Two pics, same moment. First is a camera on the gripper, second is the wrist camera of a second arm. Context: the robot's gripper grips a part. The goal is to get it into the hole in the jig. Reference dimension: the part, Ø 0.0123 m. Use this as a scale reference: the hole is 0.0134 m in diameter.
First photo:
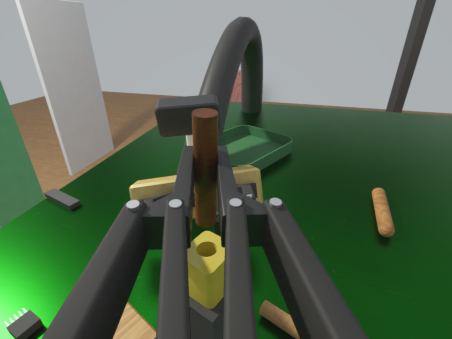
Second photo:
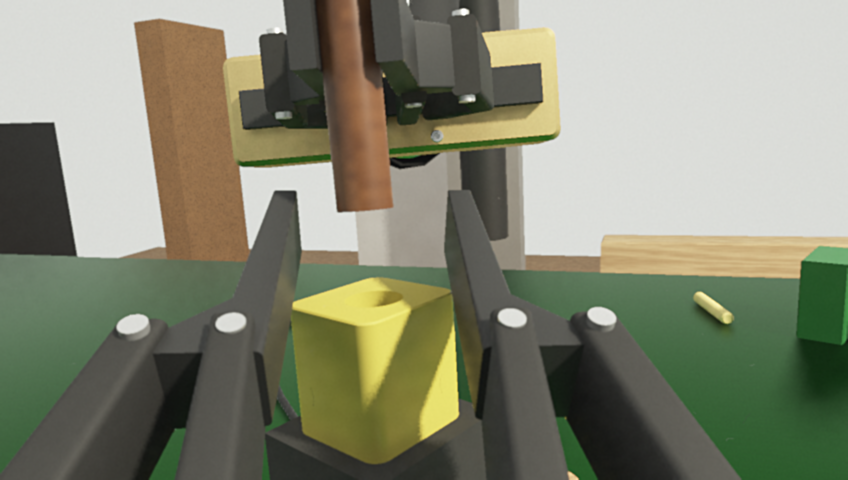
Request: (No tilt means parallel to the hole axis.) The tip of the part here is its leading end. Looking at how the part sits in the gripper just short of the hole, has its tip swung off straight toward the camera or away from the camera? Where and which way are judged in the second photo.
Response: Its tip has swung 5° toward the camera.
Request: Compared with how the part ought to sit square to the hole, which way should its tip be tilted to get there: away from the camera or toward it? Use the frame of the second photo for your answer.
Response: Away from the camera
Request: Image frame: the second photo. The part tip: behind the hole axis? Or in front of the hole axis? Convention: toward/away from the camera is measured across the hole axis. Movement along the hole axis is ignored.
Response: In front
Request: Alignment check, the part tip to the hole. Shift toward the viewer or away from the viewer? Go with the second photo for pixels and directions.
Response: Away
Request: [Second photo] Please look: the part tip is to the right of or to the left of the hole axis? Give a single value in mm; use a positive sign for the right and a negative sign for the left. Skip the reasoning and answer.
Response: -0.4
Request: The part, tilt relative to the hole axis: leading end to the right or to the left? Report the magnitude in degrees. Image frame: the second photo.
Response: 1° right
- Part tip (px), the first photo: (205,220)
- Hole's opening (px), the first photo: (206,248)
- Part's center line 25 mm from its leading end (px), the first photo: (205,186)
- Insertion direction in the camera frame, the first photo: [0.00, 0.88, 0.47]
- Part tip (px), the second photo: (365,209)
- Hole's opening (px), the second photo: (373,298)
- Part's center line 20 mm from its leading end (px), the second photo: (356,115)
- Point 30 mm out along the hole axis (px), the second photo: (363,165)
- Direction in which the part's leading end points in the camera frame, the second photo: [0.09, 0.99, 0.11]
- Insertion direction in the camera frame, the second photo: [0.06, 0.98, 0.20]
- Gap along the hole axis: 20.7 mm
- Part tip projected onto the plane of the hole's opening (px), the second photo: (372,301)
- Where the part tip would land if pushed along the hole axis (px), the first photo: (207,246)
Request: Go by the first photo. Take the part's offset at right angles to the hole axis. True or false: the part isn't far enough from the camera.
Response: False
